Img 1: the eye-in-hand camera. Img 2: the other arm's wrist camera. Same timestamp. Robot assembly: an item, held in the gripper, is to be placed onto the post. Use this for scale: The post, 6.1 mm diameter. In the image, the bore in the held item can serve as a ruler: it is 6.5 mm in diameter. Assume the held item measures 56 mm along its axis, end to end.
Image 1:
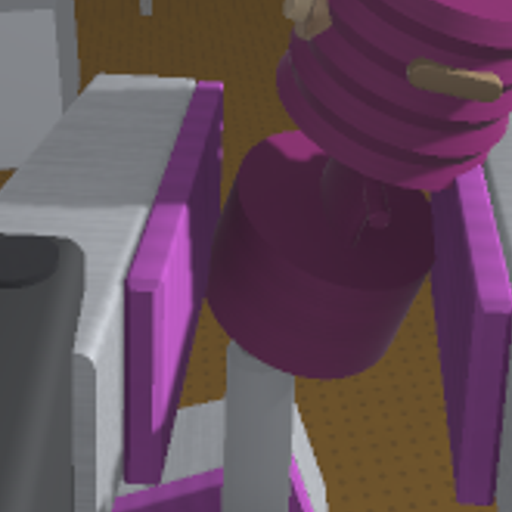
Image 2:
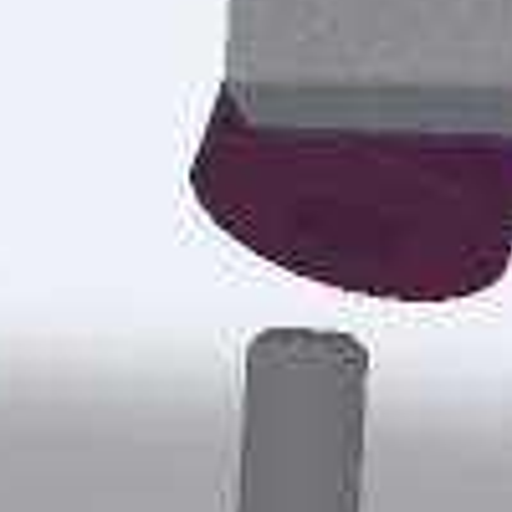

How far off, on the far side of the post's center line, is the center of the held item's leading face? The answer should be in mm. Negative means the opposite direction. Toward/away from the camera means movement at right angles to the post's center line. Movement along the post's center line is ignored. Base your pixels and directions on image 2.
2.9
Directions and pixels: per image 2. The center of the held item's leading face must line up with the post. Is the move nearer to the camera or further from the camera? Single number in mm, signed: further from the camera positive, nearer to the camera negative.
-2.9
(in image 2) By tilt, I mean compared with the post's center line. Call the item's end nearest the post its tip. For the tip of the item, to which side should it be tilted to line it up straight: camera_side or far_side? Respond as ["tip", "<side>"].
["tip", "far_side"]
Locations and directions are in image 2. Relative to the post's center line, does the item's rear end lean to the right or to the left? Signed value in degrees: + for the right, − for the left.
13
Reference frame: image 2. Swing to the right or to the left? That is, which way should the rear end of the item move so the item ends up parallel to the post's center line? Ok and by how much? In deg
Left, 13°
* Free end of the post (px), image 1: [262, 342]
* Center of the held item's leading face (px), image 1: [298, 293]
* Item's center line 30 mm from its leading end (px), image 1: [429, 10]
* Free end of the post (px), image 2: [308, 333]
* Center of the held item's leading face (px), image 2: [346, 227]
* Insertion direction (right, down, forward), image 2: [-0.06, 0.99, -0.11]
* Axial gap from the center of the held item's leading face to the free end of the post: 6.0 mm
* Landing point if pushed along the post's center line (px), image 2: [339, 340]
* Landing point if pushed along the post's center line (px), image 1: [295, 354]
